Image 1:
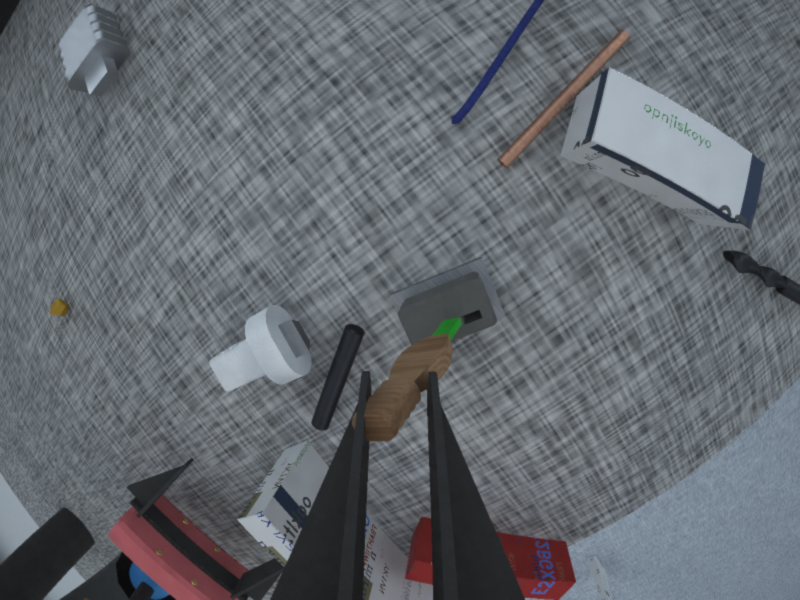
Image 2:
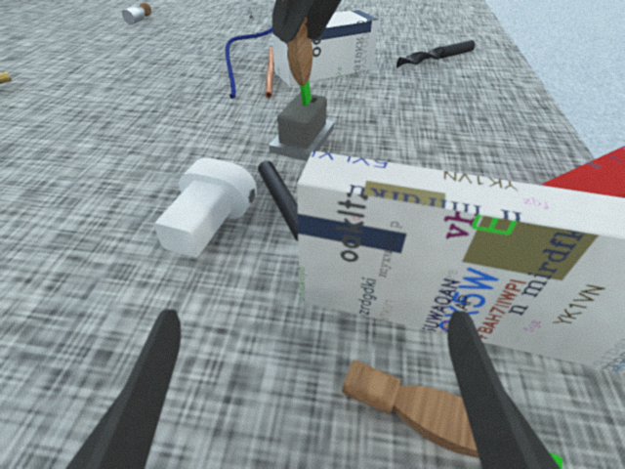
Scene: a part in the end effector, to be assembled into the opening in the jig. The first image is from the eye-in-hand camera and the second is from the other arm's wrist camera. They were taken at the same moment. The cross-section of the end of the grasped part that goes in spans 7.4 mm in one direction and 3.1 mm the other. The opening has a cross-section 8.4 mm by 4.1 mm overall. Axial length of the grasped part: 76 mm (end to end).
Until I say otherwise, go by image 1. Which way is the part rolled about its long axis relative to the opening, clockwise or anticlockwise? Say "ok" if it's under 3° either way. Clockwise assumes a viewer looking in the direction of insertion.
Clockwise
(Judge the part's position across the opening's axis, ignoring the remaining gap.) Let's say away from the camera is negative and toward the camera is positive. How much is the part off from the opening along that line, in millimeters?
-1 mm
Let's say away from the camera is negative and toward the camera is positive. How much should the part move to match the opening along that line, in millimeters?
+1 mm
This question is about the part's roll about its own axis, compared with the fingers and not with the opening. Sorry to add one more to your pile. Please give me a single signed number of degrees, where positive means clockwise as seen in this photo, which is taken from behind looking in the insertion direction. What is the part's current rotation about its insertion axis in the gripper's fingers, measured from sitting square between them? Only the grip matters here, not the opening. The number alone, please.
-20.6
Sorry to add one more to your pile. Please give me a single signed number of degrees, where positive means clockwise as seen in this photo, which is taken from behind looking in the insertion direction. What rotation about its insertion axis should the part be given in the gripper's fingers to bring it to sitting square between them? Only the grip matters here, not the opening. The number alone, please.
20.6
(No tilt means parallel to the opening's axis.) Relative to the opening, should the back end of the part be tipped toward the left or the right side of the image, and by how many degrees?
Toward the right side, 17.4 degrees
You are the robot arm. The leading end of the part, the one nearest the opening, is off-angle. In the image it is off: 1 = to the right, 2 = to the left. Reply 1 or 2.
1
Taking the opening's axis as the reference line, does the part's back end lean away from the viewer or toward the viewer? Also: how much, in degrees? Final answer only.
Away, 5.7°
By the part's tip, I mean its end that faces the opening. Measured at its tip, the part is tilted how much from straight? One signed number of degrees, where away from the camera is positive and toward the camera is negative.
-5.7°
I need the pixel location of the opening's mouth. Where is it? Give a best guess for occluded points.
[472, 317]
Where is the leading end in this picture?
[453, 321]
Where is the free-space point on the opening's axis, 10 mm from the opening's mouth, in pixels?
[473, 323]
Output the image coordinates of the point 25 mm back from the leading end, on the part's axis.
[434, 347]
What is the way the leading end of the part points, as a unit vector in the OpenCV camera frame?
[0.41, -0.33, 0.85]
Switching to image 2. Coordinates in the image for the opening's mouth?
[313, 99]
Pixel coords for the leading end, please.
[306, 102]
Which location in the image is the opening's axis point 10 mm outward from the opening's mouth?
[313, 86]
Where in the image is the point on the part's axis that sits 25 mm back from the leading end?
[302, 71]
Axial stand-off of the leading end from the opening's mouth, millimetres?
2 mm
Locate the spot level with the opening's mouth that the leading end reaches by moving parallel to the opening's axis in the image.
[306, 104]
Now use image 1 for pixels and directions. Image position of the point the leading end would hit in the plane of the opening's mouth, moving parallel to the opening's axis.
[453, 320]
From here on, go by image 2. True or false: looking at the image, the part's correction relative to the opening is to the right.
True
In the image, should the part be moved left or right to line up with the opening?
Right
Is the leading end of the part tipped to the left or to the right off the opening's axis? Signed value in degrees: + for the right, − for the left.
6.2
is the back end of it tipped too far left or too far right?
left
